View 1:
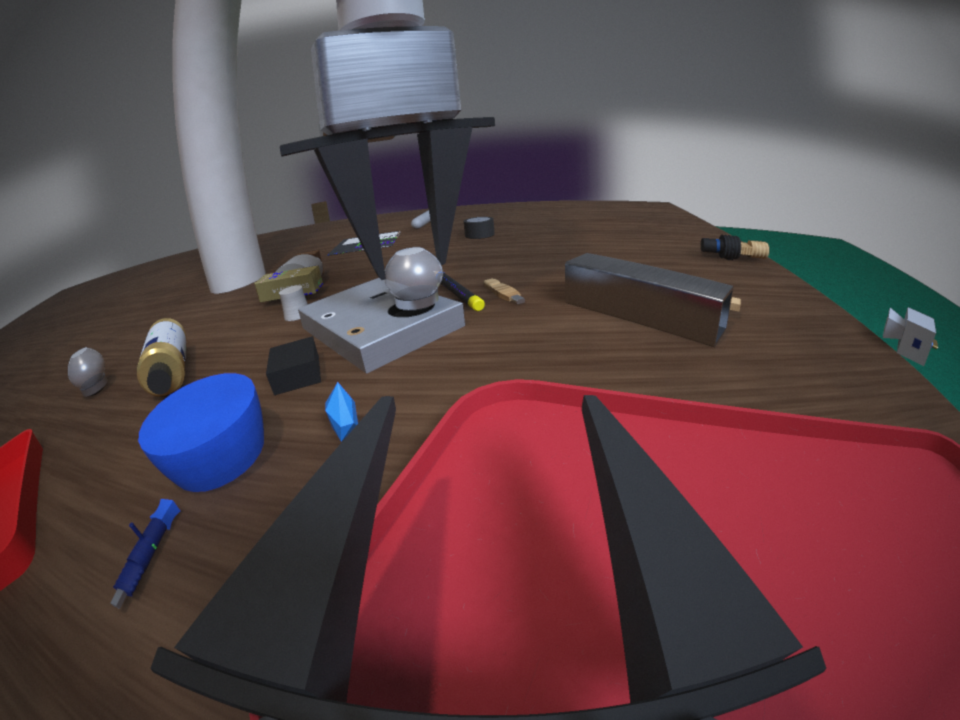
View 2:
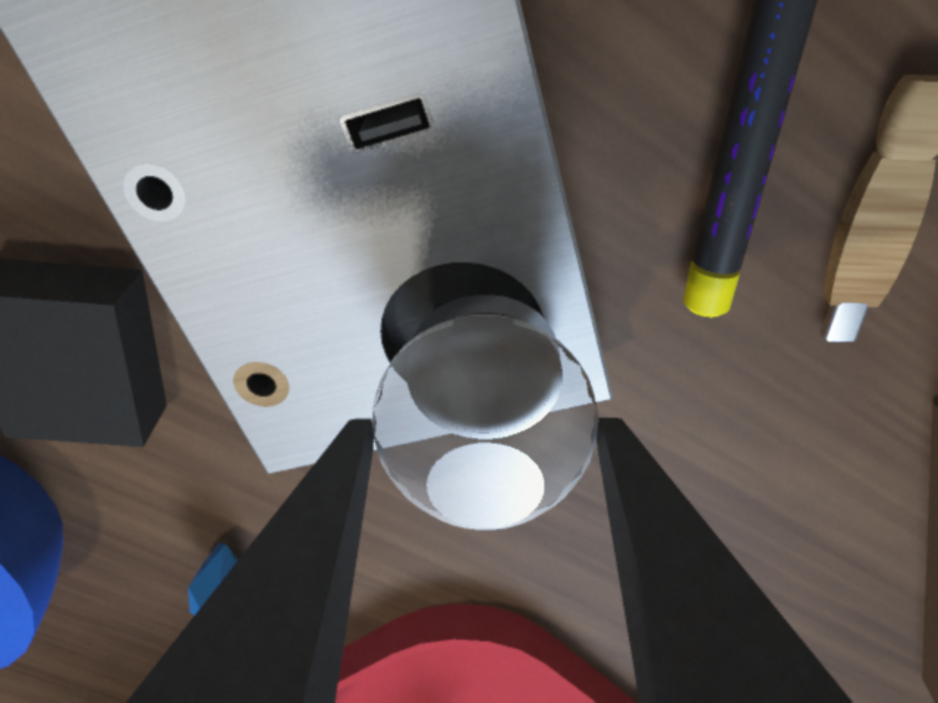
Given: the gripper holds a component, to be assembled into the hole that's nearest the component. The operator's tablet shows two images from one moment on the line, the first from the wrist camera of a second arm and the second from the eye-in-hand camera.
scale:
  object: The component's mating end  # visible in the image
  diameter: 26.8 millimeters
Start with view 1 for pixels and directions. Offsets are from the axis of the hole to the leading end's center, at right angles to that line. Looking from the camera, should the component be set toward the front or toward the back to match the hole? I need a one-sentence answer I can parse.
It should be set toward the back.
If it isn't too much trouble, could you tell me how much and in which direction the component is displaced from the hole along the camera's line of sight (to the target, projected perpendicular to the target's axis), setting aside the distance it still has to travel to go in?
1 mm toward the camera
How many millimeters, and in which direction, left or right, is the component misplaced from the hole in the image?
4 mm, right
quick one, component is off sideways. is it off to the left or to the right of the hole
to the right
